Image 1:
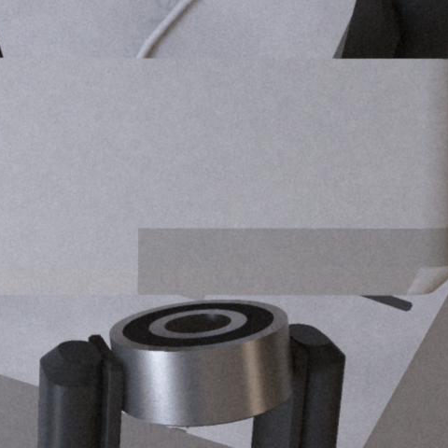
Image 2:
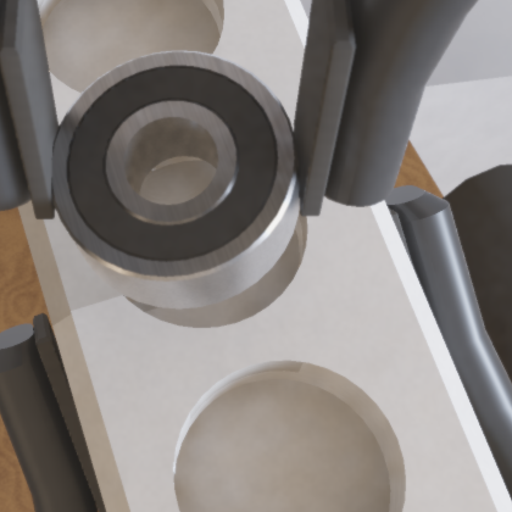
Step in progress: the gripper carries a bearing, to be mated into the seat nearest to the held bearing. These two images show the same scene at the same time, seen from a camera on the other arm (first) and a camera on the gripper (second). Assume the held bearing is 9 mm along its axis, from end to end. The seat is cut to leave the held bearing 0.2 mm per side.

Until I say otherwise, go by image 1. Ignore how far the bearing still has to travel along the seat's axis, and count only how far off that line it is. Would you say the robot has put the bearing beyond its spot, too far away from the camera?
No
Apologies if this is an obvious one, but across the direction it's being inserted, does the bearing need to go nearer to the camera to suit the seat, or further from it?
further
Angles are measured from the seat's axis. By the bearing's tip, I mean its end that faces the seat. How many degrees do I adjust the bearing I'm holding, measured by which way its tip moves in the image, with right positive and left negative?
6.4°
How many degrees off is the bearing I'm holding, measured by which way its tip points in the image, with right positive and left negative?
-6.4°
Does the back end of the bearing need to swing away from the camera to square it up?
No
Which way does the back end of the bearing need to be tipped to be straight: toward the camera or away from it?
The back end needs to be tipped toward the camera.
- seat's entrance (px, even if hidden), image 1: (178, 217)
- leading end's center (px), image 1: (197, 323)
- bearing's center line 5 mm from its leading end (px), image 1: (201, 361)
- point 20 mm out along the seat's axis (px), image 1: (177, 375)
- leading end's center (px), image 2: (182, 196)
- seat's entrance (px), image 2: (200, 224)
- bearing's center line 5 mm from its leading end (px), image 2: (176, 176)
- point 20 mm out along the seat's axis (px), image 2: (204, 149)
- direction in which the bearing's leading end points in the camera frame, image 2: [0.18, 0.36, 0.92]
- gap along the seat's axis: 13.1 mm
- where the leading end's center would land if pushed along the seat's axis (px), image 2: (182, 241)
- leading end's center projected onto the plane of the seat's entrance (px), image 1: (198, 218)
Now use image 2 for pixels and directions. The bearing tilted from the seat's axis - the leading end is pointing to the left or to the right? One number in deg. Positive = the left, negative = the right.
-6.9
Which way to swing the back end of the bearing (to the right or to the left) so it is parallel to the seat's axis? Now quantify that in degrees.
right, 6.9 deg
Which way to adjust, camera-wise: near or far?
Far.
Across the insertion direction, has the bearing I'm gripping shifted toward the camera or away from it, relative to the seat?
It has shifted toward the camera.
